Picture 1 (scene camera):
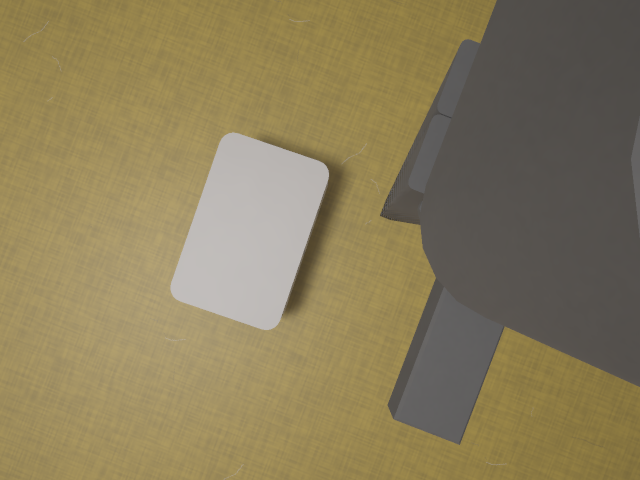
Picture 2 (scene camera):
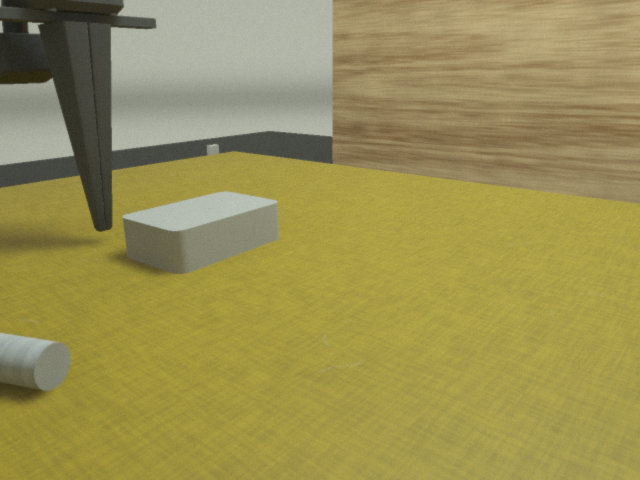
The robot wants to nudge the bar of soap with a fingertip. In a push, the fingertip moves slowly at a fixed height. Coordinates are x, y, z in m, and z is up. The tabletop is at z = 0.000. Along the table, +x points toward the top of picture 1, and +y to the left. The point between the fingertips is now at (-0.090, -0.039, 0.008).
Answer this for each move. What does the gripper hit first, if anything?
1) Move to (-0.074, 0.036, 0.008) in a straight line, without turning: The bar of soap
